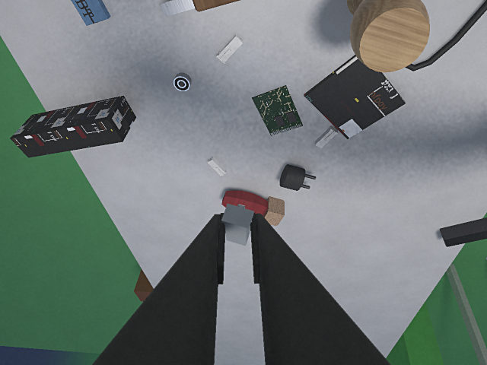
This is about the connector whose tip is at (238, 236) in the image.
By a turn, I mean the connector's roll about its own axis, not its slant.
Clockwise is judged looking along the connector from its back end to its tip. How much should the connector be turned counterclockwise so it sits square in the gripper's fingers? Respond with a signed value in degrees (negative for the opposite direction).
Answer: 18
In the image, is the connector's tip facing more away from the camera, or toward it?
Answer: away
